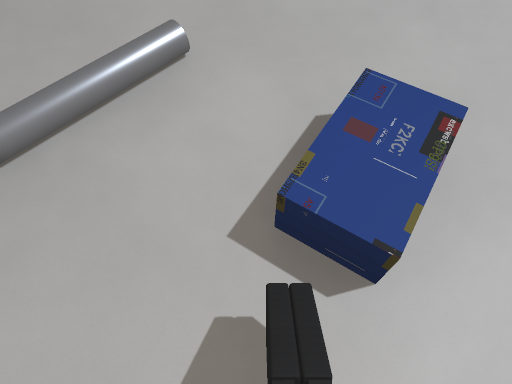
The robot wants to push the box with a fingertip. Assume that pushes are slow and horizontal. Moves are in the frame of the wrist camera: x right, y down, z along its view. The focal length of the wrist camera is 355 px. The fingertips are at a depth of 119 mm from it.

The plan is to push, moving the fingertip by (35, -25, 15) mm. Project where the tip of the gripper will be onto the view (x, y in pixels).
(378, 229)

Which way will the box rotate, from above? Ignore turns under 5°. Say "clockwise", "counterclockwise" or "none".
counterclockwise

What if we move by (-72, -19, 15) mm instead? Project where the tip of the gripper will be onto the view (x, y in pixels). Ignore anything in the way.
(93, 247)
